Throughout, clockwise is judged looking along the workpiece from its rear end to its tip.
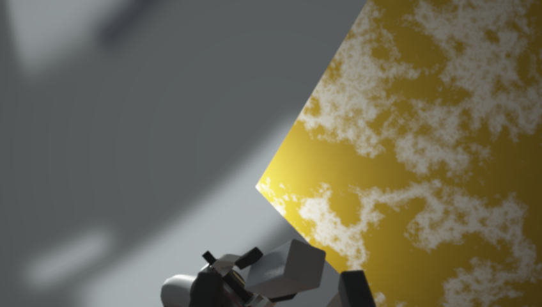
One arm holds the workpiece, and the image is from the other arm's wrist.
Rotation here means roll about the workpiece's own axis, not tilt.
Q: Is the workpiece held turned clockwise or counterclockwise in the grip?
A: clockwise
